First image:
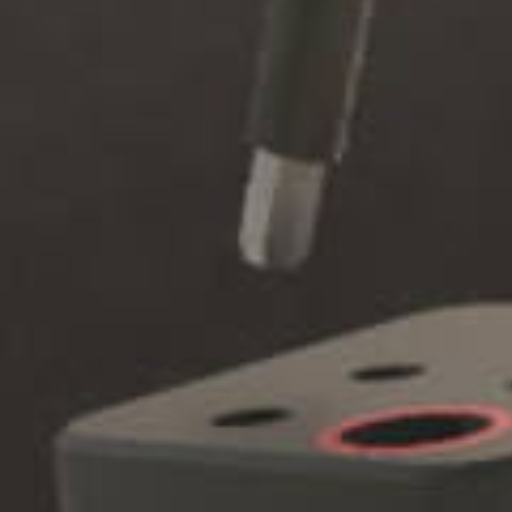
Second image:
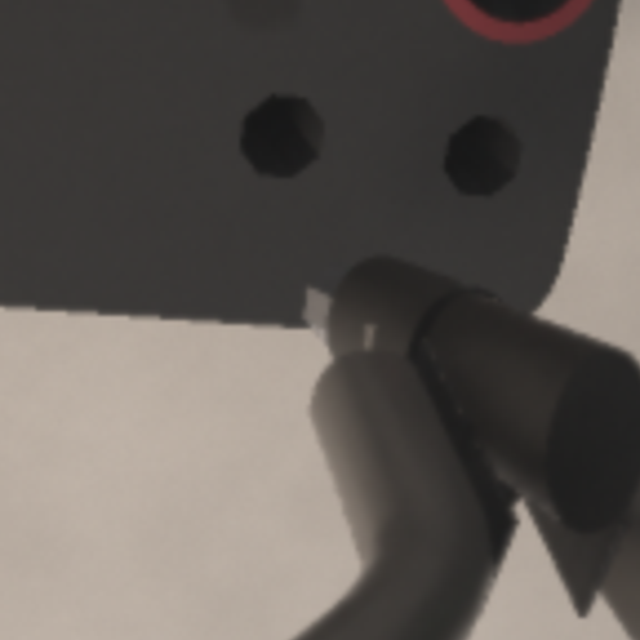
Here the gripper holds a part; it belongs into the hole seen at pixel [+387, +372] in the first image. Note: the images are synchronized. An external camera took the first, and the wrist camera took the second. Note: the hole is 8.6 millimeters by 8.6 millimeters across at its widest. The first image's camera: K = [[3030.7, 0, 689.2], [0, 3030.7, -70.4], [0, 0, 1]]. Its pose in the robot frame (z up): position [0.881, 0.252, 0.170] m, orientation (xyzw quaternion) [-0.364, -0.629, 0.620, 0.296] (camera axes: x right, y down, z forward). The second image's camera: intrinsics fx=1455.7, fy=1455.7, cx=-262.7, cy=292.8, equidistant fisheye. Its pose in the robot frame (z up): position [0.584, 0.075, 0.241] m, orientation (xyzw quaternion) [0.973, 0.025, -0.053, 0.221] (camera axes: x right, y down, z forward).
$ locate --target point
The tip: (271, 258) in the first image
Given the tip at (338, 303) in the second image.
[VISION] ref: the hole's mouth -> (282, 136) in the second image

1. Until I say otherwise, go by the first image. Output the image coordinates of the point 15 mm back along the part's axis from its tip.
(295, 132)

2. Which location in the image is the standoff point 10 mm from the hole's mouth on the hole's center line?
(380, 284)

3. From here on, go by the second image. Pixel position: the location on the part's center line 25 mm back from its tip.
(418, 344)

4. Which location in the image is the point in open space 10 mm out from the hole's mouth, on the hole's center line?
(306, 171)

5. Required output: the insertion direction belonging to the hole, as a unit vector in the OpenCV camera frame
[0.11, -0.43, 0.90]

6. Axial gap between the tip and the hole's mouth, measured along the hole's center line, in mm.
13.4 mm

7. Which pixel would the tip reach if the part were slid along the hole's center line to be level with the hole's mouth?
(306, 246)

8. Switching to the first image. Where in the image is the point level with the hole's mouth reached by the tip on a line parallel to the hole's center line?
(281, 376)

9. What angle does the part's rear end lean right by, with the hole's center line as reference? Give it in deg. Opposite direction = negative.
15

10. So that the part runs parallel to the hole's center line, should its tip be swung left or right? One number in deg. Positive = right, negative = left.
15

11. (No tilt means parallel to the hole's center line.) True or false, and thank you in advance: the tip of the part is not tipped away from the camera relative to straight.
False

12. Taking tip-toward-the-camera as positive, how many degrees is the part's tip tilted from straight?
-10 degrees

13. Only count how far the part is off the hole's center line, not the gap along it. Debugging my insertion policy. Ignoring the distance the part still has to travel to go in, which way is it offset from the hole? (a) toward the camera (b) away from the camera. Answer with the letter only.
b

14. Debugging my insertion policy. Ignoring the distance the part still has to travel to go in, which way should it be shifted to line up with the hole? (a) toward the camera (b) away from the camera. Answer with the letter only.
a

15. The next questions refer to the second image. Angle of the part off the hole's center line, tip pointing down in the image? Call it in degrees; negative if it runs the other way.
18

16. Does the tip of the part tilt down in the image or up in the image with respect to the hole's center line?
down

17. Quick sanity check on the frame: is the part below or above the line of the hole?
Below

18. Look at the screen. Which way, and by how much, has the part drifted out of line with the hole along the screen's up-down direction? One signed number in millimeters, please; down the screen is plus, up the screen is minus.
+11.8 mm
